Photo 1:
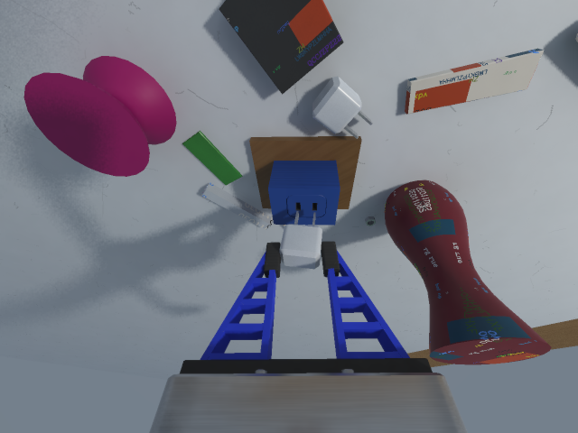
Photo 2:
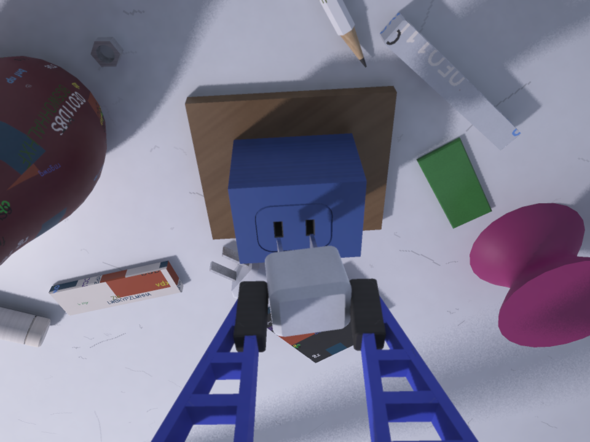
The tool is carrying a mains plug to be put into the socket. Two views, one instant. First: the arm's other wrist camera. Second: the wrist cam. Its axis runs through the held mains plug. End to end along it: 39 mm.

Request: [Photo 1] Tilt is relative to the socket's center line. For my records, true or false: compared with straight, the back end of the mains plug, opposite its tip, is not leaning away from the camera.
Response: False

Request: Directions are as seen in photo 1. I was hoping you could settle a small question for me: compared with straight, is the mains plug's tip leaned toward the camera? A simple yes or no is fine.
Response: Yes

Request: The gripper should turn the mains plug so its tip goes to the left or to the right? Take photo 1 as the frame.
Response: So the tip goes to the left.

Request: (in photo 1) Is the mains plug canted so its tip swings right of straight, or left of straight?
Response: Right
